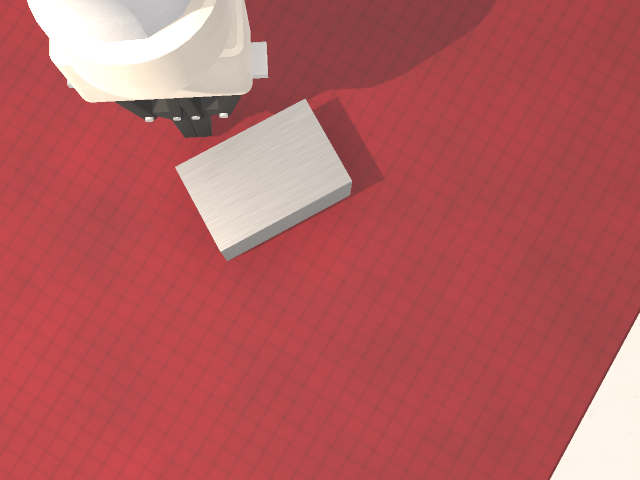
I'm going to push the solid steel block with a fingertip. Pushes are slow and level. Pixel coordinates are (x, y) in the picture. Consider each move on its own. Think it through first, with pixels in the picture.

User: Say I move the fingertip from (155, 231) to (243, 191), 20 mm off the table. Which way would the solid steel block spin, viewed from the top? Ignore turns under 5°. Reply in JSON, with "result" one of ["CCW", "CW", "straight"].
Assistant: Center of mass: (265, 181)
The line of the push goes through the center of mass.
That leaves almost no lever to turn it.
Answer: {"result": "straight"}

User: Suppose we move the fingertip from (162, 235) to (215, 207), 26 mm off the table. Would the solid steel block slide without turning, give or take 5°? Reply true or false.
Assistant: Center of mass: (265, 181)
Looking along the push, its line passes 1 mm right of the center of mass.
That leaves almost no lever to turn it.
Answer: true

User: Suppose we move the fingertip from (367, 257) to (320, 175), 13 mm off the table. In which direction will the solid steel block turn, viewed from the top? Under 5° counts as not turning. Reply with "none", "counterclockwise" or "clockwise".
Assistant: Center of mass: (265, 181)
Looking along the push, its line passes 30 mm right of the center of mass.
Pushing on the right turns it counterclockwise.
Answer: counterclockwise

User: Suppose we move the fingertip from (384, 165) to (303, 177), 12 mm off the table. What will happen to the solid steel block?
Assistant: Center of mass: (265, 181)
Looking along the push, its line passes 1 mm right of the center of mass.
That leaves almost no lever to turn it.
Answer: It slides along with almost no turn.

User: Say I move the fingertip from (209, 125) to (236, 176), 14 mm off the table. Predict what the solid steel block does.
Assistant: Center of mass: (265, 181)
Looking along the push, its line passes 13 mm right of the center of mass.
Pushing on the right turns it counterclockwise.
Answer: It slides, and turns counterclockwise by about 10° (seen from above).

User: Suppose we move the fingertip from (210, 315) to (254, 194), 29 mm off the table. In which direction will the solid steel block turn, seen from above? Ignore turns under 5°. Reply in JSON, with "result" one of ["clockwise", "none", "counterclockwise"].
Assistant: Center of mass: (265, 181)
Looking along the push, its line passes 2 mm left of the center of mass.
The fingertip meets that side 48° from head-on, so it slides along it, and the force ends up left of the center of mass.
That turns it clockwise.
Answer: {"result": "clockwise"}

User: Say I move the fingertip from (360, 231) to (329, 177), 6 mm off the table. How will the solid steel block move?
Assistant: Center of mass: (265, 181)
Looking along the push, its line passes 35 mm right of the center of mass.
Pushing on the right turns it counterclockwise.
Answer: It slides, and turns counterclockwise by about 25° (seen from above).

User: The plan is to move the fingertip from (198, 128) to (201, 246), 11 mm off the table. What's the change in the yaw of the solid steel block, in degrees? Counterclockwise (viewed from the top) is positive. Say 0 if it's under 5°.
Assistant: Center of mass: (265, 181)
Looking along the push, its line passes 39 mm right of the center of mass.
Pushing on the right turns it counterclockwise.
Answer: 44
